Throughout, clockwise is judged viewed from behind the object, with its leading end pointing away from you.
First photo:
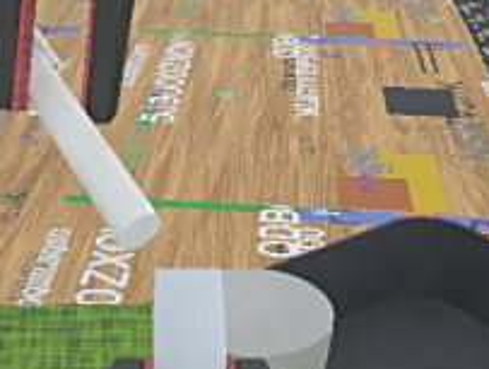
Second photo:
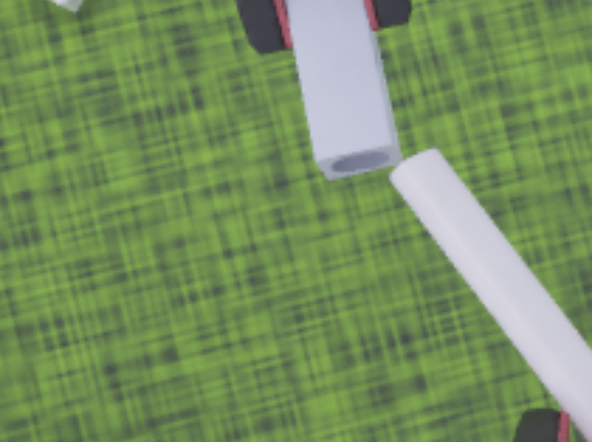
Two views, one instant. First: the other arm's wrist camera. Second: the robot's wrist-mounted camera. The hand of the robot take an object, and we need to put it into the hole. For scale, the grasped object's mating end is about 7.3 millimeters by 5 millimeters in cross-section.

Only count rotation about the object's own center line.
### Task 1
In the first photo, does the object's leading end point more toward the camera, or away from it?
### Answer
Toward

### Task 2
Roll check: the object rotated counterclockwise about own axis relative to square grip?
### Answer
No
